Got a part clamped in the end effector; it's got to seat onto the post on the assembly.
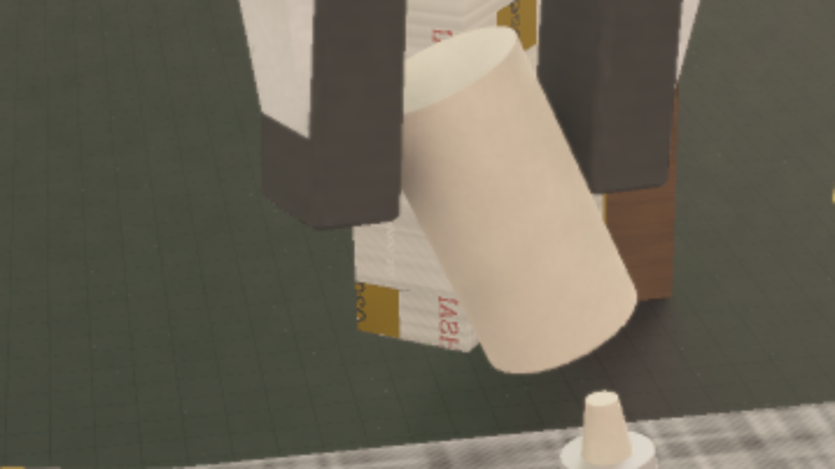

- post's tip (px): (601, 398)
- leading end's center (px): (563, 327)
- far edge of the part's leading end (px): (559, 292)
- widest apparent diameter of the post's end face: 32 px
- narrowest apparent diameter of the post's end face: 14 px
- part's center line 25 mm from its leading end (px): (455, 107)
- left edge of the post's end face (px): (585, 400)
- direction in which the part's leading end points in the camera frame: [0.43, 0.79, 0.44]
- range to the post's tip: 20.8 cm
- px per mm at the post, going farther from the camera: 4.5
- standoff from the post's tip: 10 mm
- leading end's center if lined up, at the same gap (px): (593, 312)
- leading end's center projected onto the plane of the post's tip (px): (572, 413)
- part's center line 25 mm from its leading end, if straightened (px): (536, 81)
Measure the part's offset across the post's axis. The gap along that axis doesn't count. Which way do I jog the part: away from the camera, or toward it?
away
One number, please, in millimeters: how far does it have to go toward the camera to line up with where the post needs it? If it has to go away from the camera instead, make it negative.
-3 mm
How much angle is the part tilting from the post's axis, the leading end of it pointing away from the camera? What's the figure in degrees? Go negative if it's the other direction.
2
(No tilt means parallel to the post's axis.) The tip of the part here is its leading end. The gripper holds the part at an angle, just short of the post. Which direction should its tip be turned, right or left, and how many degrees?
Left, 18 degrees
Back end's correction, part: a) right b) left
a
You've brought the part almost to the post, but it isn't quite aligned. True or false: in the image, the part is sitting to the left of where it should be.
True
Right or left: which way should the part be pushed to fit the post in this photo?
It should be pushed to the right.
